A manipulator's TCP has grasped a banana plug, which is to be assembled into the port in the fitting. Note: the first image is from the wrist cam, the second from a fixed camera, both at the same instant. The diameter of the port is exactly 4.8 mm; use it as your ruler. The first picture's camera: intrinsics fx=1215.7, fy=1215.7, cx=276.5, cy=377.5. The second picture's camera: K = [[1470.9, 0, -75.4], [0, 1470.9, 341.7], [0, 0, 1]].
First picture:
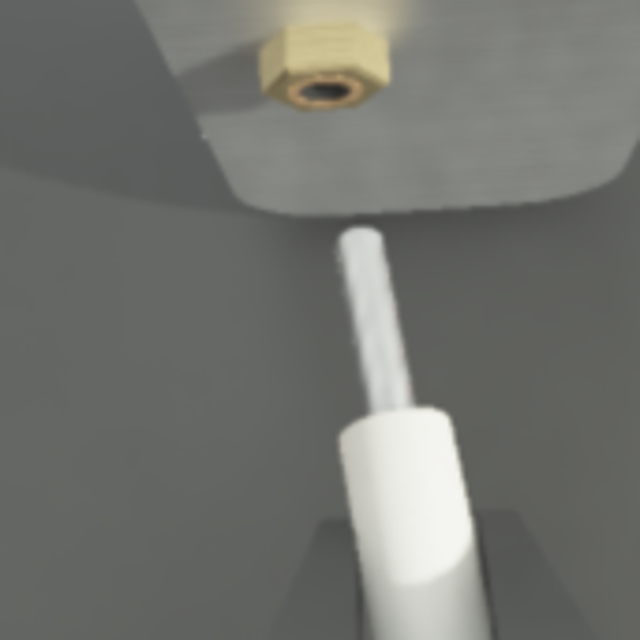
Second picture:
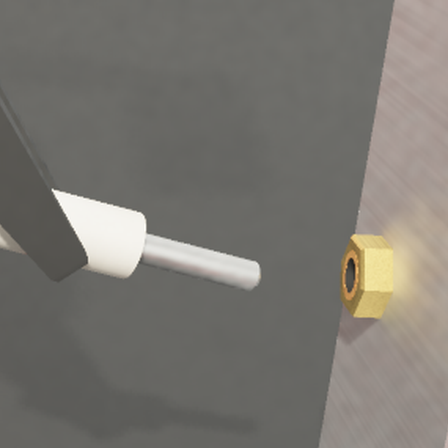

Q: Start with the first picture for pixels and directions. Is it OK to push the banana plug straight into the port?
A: Not yet. Tilt the banana plug's tail end 7° left and 15° farther from the camera, pivoting on its leading end. Move the banana plug 2.2 mm left. Then guide it straight in.
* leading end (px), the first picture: [357, 236]
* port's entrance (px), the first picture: [325, 91]
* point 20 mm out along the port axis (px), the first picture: [334, 317]
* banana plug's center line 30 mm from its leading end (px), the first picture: [422, 578]
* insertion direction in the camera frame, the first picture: [-0.03, -0.99, 0.15]
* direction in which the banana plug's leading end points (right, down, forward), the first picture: [-0.14, -0.91, 0.40]
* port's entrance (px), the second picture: [350, 275]
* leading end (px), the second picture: [255, 277]
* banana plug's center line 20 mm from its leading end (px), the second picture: [116, 241]
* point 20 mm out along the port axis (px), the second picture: [200, 268]
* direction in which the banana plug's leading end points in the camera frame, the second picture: [0.95, 0.22, 0.23]
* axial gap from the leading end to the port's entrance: 13.1 mm
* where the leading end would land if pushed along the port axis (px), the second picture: [354, 282]
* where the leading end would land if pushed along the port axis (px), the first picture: [350, 90]

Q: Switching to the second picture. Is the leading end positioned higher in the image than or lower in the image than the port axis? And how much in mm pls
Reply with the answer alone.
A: lower, 0.9 mm

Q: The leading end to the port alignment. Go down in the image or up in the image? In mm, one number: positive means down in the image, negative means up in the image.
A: -0.9

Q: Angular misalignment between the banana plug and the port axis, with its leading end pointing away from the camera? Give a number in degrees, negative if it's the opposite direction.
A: 12

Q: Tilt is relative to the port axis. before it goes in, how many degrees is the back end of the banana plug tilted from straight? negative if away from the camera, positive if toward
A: +12°
